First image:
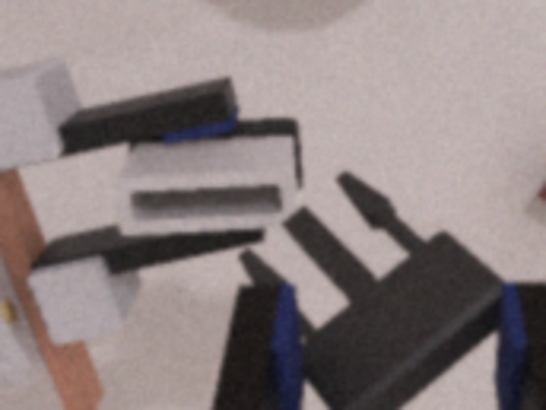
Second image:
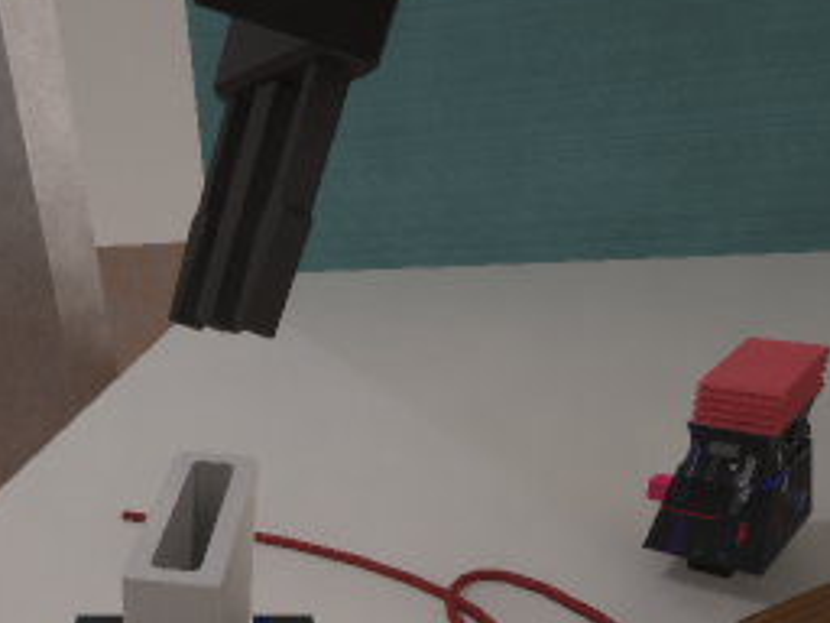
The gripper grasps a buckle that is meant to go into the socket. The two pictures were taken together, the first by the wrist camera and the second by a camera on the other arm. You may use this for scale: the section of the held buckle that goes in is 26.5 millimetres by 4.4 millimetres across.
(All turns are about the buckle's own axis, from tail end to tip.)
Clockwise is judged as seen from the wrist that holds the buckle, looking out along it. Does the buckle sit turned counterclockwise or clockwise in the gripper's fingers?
counterclockwise
